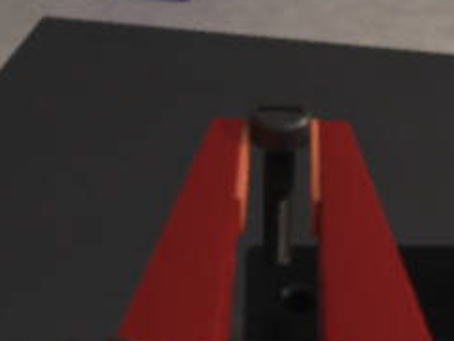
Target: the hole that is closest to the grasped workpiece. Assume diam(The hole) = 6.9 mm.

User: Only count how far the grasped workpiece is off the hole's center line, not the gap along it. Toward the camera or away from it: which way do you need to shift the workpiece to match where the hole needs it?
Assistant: Toward
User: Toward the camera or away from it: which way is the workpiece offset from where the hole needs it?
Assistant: Away
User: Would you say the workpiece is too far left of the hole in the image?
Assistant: Yes
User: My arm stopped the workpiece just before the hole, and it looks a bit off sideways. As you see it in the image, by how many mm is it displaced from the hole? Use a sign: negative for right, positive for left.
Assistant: +5 mm
